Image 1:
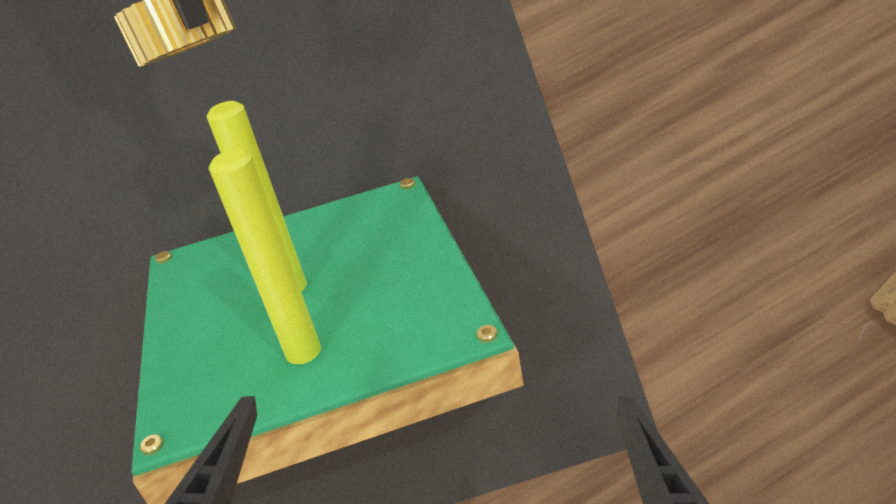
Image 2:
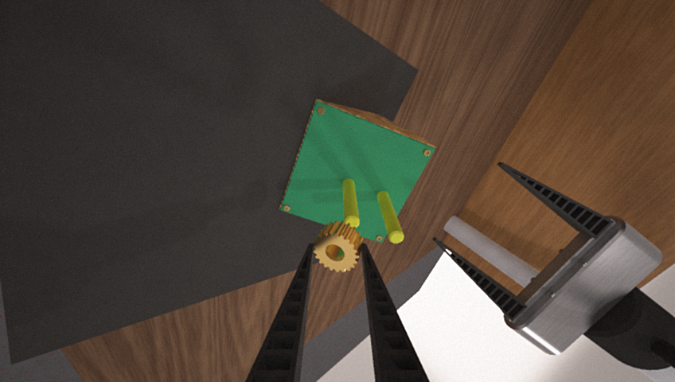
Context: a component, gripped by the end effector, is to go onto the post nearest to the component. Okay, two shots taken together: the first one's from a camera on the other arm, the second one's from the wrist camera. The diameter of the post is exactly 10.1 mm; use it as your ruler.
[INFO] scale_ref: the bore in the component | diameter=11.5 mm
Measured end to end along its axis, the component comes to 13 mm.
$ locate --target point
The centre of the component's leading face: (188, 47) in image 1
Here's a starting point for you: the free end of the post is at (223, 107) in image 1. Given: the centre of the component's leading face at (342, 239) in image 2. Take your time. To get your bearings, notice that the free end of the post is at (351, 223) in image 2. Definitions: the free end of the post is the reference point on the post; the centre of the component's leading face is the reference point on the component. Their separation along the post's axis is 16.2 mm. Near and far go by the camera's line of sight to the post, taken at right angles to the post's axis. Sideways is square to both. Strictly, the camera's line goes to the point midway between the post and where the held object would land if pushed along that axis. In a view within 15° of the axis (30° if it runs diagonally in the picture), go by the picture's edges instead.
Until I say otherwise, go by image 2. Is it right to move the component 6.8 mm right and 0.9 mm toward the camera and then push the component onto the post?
No. Tilt the component's tail end 19° right, pivoting on its leading end. Then make that move, and push it straight on.
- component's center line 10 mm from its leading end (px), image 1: (170, 9)
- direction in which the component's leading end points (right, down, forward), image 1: [0.36, 0.89, 0.30]
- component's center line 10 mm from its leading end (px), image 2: (336, 249)
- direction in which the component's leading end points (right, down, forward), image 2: [0.32, -0.41, 0.85]
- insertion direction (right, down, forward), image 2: [0.00, -0.44, 0.90]
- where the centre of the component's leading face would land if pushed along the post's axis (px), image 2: (341, 225)
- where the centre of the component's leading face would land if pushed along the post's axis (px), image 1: (210, 103)
